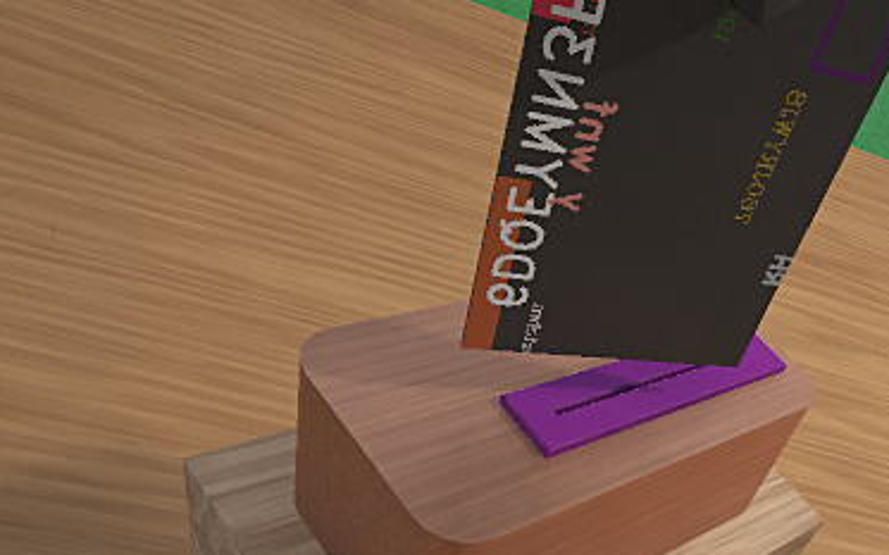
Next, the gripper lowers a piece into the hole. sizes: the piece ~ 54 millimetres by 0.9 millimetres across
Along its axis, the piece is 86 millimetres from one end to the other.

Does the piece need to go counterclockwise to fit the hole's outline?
Yes
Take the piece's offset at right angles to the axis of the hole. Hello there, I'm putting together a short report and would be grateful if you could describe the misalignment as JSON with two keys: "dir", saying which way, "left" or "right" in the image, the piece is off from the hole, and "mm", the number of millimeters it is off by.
{"dir": "left", "mm": 10.6}
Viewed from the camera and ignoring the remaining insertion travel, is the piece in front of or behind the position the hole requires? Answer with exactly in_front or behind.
in_front
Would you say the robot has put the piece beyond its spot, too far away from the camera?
No
